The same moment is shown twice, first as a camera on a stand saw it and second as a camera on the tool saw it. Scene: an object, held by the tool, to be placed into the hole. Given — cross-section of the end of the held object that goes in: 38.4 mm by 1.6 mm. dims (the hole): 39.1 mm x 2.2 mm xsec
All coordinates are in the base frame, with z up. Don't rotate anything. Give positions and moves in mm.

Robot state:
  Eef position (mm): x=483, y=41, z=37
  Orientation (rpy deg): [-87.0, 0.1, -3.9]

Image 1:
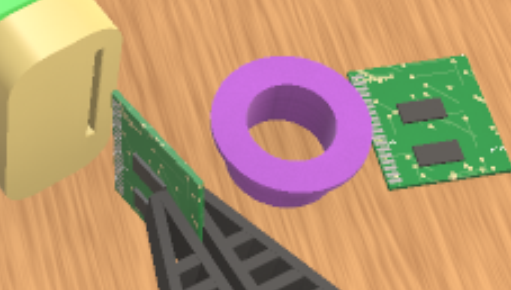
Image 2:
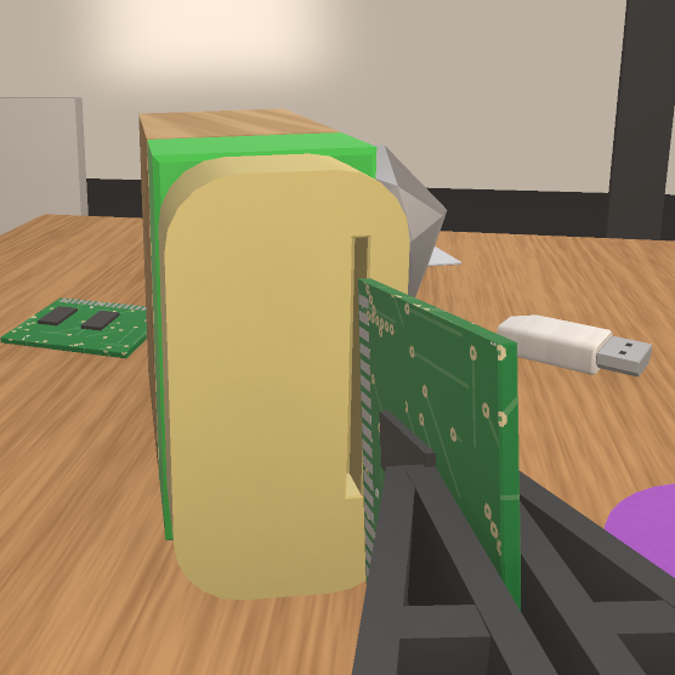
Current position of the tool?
x=483, y=41, z=37
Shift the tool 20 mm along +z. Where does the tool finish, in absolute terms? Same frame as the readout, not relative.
x=483, y=41, z=57
